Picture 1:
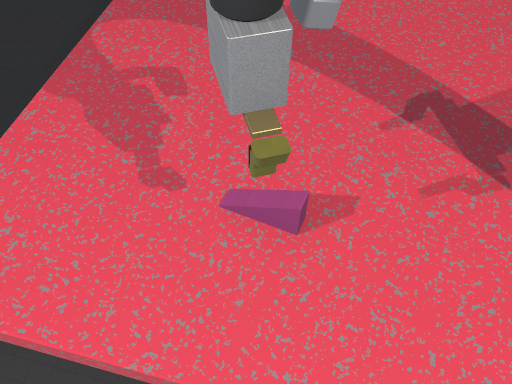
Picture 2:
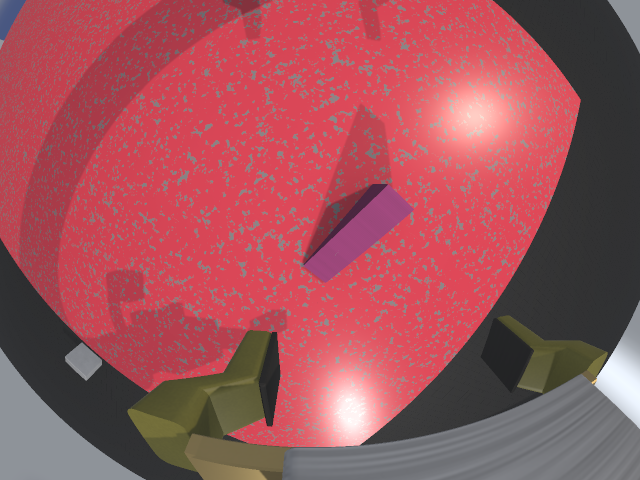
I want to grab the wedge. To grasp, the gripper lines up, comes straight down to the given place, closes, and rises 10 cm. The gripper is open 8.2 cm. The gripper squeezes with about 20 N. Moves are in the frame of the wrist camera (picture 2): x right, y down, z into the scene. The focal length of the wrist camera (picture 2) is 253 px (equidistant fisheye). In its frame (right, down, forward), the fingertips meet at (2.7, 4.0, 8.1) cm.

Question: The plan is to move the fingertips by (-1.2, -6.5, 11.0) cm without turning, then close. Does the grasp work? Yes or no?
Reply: No

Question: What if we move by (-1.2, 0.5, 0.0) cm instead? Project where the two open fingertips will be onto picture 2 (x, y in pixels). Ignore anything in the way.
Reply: (246, 363) and (461, 353)

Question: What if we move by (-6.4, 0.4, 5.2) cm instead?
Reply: (188, 312) and (326, 320)
